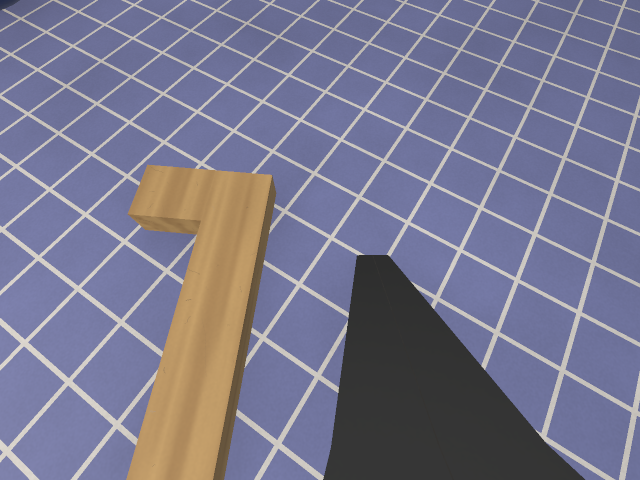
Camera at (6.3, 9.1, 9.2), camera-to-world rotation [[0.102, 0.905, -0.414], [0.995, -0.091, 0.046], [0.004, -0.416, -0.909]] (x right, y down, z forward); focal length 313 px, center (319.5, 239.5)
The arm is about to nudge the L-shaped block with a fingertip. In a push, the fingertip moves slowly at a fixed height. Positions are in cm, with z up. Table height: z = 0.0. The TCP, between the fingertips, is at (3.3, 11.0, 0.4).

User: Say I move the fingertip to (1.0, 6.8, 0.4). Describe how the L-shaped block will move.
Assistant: It slides, and turns counterclockwise by about 15° (seen from above).
